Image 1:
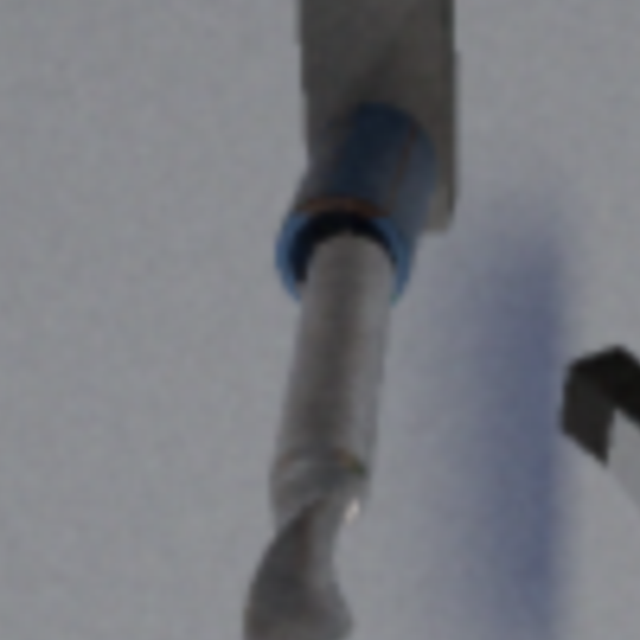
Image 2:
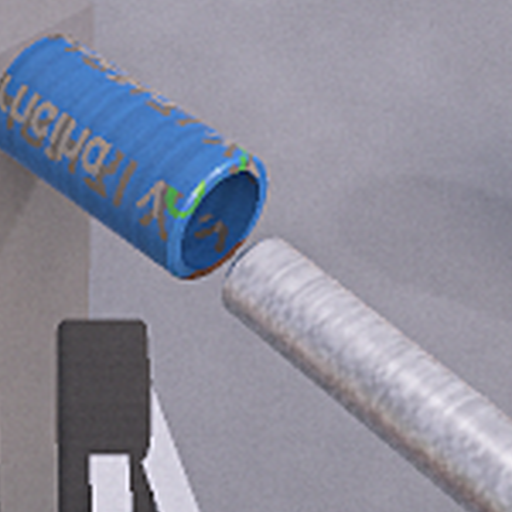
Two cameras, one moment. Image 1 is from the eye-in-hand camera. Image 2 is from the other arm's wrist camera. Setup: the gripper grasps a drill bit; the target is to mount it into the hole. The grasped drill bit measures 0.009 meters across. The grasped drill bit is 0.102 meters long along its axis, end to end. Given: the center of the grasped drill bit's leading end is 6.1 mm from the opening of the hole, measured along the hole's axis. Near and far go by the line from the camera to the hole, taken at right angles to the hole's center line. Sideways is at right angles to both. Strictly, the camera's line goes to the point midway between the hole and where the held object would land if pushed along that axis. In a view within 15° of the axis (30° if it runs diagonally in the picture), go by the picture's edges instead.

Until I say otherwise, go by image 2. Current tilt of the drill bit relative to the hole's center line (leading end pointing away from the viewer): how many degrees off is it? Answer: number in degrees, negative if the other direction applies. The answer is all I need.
3
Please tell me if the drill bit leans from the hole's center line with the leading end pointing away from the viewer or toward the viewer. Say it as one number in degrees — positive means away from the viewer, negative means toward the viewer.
3
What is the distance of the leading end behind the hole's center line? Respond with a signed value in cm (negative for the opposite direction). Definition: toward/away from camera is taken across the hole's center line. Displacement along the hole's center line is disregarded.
-0.01
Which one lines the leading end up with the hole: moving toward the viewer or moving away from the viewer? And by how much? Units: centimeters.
0.01 cm away
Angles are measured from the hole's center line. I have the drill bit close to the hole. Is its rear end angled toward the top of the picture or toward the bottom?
Bottom
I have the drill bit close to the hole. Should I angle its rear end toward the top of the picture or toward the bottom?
Top
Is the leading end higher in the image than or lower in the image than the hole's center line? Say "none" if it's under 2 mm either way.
lower
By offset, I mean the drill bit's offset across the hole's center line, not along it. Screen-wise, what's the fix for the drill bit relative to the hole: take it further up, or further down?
Take it further up on the screen.
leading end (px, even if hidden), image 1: (351, 272)
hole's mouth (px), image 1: (342, 261)
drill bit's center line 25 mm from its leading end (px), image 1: (335, 382)
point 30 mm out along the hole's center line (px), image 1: (297, 389)
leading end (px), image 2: (249, 270)
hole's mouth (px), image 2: (220, 221)
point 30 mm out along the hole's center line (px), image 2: (453, 382)
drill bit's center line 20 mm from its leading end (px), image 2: (393, 387)
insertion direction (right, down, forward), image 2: [-0.67, -0.55, 0.51]
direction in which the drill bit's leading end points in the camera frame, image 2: [-0.61, -0.58, 0.54]
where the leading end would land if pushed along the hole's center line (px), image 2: (206, 240)
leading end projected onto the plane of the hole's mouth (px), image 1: (359, 249)
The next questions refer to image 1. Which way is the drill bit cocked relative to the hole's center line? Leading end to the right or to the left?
left
